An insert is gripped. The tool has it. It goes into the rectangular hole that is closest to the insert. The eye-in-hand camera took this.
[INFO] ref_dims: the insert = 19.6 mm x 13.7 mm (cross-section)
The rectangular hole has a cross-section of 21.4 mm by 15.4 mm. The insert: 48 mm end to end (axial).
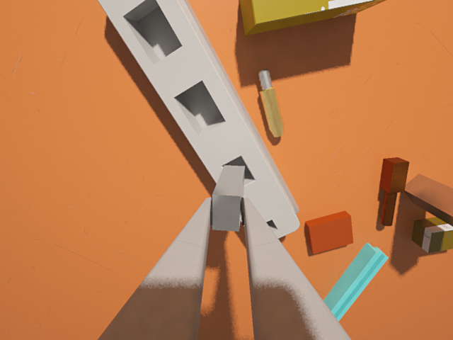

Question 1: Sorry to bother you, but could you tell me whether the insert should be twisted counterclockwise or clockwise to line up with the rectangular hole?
Counterclockwise
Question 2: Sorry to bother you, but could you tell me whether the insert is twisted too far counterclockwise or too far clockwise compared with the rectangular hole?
Clockwise
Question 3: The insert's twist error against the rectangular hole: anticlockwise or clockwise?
The twist error is clockwise.
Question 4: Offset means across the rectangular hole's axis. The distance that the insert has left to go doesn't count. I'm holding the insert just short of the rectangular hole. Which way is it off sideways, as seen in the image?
Left.
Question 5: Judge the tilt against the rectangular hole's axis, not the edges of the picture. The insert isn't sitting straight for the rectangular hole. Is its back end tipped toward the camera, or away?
Toward
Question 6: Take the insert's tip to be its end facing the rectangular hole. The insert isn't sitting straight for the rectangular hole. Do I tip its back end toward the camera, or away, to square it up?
Away
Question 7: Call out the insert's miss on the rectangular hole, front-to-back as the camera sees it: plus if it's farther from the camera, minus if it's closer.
-1.8 mm
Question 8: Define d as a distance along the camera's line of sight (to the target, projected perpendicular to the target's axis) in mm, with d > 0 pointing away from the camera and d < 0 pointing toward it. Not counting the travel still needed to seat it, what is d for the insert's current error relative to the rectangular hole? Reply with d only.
-1.8
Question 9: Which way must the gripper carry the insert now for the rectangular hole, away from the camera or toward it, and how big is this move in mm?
Away from the camera, 1.8 mm.
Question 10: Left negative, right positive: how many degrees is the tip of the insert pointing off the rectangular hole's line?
5°
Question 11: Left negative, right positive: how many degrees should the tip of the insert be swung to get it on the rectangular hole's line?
-5°
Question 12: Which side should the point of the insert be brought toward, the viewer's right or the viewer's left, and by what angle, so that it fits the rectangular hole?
The viewer's left, 5°
